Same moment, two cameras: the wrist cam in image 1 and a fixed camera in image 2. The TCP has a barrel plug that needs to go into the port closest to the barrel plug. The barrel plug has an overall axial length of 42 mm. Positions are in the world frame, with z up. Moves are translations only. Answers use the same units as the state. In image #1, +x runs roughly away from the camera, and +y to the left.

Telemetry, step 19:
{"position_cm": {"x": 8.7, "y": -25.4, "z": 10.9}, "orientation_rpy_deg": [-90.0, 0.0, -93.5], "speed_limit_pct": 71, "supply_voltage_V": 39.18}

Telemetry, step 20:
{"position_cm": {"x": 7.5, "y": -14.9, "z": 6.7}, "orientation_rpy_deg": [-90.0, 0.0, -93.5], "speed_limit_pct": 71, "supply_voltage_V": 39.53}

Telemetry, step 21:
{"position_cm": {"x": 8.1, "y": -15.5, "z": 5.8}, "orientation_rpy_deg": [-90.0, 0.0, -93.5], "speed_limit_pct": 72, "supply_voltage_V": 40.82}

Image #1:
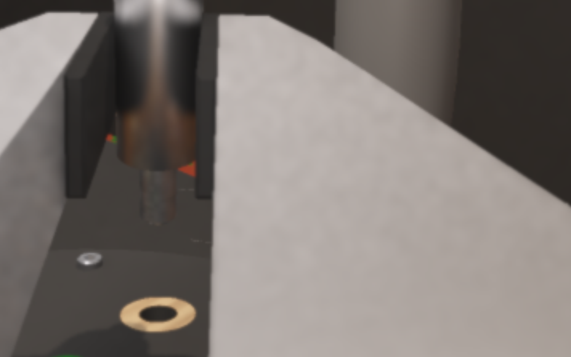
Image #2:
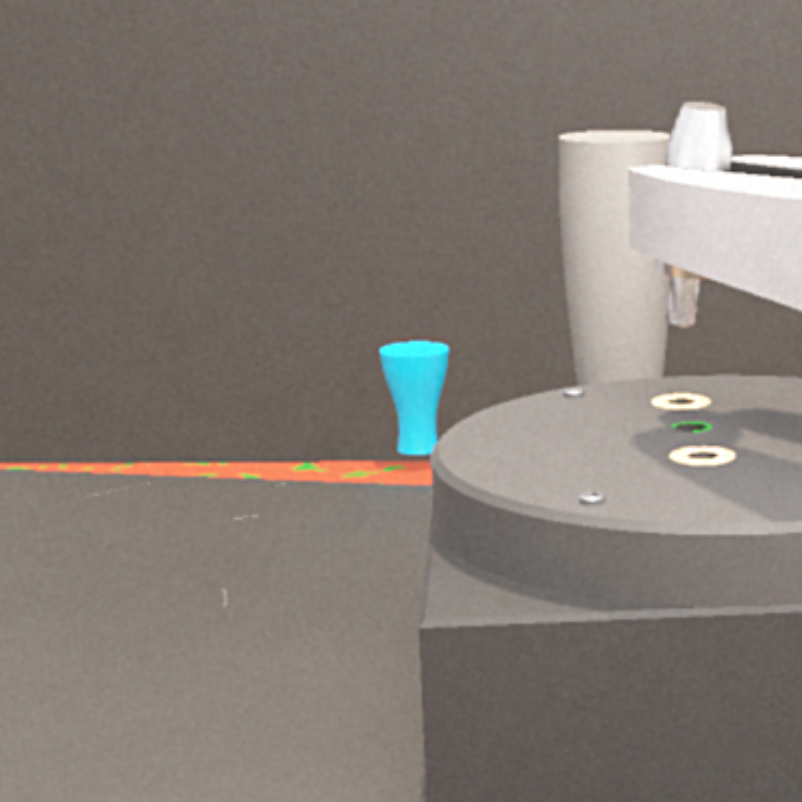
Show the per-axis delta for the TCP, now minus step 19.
{"x": -0.6, "y": 9.9, "z": -5.1}
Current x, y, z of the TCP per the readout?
{"x": 8.1, "y": -15.5, "z": 5.8}
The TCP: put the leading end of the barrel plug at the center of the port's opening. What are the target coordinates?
{"x": 8.1, "y": -15.5, "z": 4.3}
